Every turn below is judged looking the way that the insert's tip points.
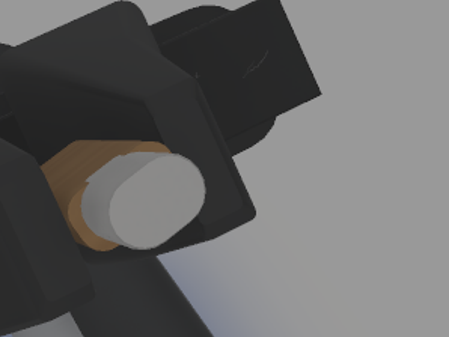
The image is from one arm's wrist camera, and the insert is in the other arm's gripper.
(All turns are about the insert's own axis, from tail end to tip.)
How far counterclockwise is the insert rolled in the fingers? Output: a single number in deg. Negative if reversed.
-12
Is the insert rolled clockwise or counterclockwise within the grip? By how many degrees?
clockwise, 12°
